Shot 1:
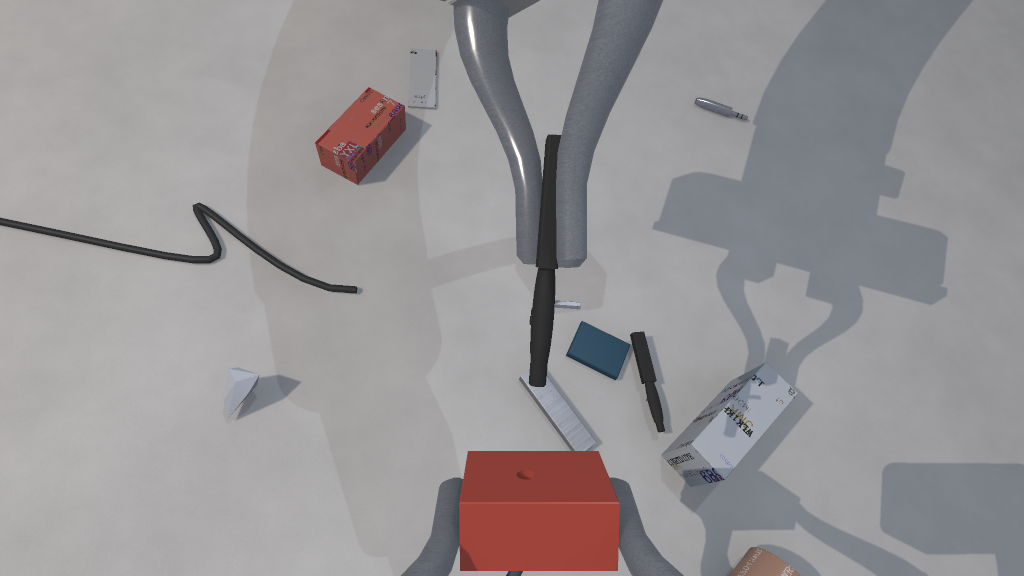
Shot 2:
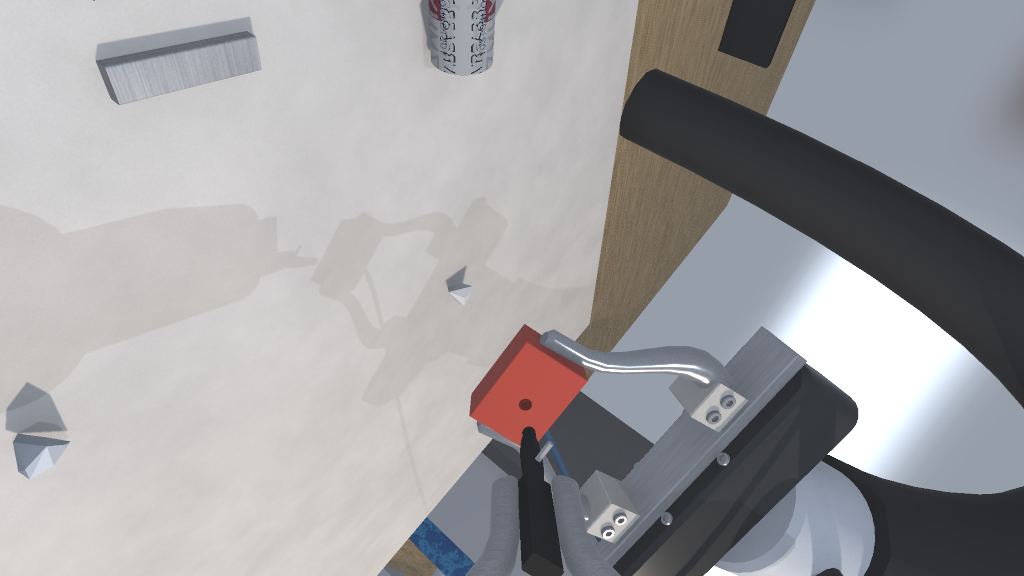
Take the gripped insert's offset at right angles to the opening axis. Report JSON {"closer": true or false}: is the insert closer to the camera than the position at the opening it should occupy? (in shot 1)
{"closer": false}
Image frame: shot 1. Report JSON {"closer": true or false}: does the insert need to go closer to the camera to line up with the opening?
{"closer": true}
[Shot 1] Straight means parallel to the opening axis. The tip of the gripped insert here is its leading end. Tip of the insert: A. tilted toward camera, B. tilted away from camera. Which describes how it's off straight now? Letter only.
A
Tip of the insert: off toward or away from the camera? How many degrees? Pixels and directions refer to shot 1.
Toward, 3.7°
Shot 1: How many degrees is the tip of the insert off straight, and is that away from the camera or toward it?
3.7°, toward the camera
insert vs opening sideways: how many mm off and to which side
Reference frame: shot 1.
2.5 mm, right
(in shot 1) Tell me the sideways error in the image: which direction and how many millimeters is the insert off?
Right, 2.5 mm
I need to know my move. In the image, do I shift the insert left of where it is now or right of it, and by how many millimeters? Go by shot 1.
Left of it, 2.5 mm
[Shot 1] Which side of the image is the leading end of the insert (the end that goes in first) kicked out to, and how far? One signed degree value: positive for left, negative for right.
4.1°
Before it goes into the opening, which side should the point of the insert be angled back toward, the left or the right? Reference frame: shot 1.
It should be angled back toward the right.
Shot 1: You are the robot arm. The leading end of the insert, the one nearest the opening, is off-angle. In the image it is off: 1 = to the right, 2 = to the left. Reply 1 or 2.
2
